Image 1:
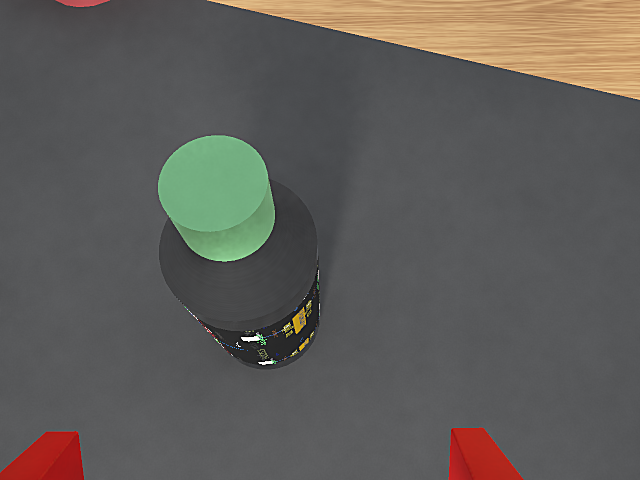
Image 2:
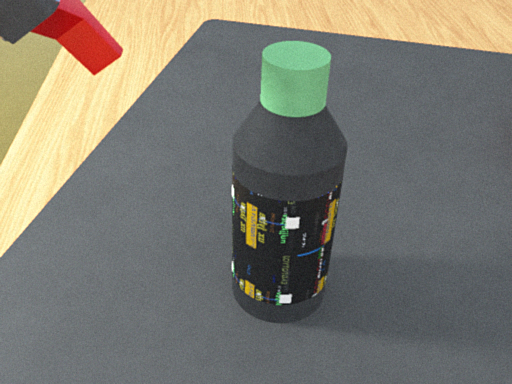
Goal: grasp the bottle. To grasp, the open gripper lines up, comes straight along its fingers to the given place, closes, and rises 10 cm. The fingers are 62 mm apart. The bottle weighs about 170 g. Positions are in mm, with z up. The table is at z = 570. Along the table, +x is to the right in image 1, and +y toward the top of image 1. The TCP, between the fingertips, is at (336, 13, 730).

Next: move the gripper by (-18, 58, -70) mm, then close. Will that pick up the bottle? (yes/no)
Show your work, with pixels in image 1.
Open fingertips: (150, 271) and (334, 269)
Their height above the table: 90 mm
Way in: clear.
The fingers overlap it by 24 mm from their tips.
Width at the pads: 51 mm
Once gripped, the pads press on it about 5° from head-on.
Weight: about 170 g
Center of mass: (253, 280)
The pads can hold that.
Answer: yes
